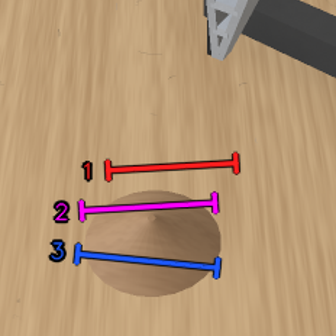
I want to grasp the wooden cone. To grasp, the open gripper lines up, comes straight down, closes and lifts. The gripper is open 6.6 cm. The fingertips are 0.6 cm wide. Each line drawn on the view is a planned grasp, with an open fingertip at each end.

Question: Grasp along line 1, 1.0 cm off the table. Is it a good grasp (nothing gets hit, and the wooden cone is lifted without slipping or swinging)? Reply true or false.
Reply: false
